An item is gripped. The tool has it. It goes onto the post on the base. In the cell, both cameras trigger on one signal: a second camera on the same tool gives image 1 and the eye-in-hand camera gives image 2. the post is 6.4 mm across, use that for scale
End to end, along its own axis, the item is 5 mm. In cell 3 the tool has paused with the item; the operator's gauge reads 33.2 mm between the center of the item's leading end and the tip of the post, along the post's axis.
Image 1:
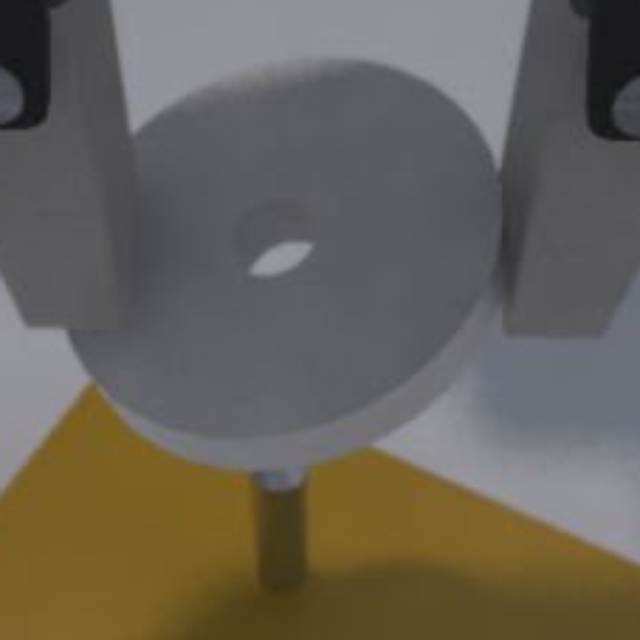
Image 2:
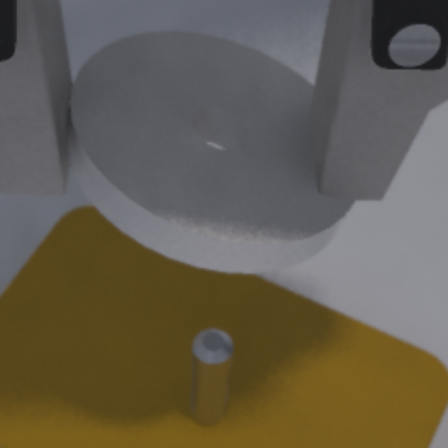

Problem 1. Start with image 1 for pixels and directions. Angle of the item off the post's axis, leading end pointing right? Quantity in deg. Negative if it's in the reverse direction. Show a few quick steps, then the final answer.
Leading end at (289, 277)
10 mm back along its center line: (255, 194)
If it were straight, that would be at (288, 181)
The difference has a component of 33.5 px left
At about 13.38 px/mm, that's 33.5 / 13.38 = 2.5 mm
Its top leans asin(2.5 / 10) = 14° that way, so its leading end points right
Answer: 14

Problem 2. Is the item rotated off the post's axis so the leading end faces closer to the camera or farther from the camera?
Farther

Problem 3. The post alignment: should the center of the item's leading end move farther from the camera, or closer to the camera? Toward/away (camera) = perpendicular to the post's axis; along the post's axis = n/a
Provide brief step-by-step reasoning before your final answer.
Image 1: leading end at (289, 277), post at (278, 458)
Image 2: leading end at (209, 161), post at (213, 341)
Let g be the gap along the axis, d the offset away from image 1's camera, and s the offset to the right in image 1
s ≈ 1.3 mm
In image 1 it looks 14.6 mm out along the axis: 0.59 g + 0.81 d - 0.01 s = 14.6
In image 2 it looks 22.0 mm out along the axis: 0.51 g - 0.86 d - 0.08 s = 22.0
Solving: g = 33.1 mm, d = -6.1 mm
Answer: Farther

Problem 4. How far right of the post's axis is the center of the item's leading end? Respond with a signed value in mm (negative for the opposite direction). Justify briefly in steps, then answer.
Leading end at (289, 277), post at (278, 458)
Gap along the axis ≈ 33.2 mm
Pushed straight on, it lands at (291, 504)
Its miss has a component of 12.2 px right
Scale that way ≈ 9.38 px/mm
Offset = 12.2 / 9.38 = 1.3 mm
Answer: 1.3

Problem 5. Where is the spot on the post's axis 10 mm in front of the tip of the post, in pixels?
(277, 399)

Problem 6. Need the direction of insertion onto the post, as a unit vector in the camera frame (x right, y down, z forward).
[-0.02, 0.46, 0.89]

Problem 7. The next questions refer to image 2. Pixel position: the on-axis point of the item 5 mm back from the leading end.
(221, 129)

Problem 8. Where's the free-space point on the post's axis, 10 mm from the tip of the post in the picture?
(215, 306)

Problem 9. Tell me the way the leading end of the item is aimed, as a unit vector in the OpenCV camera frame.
[-0.26, 0.52, 0.81]

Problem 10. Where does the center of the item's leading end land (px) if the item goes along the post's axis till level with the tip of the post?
(203, 309)
